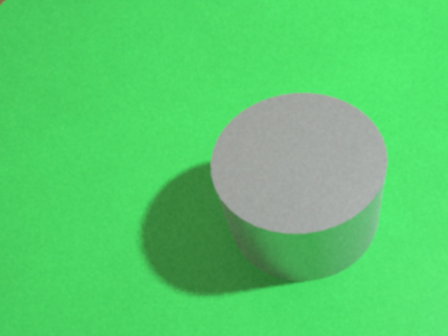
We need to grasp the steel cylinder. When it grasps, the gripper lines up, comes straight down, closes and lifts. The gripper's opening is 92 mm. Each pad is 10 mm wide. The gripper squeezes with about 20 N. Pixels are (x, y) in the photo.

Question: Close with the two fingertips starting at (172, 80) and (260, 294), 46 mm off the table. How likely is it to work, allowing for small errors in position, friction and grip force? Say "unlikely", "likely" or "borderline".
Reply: unlikely
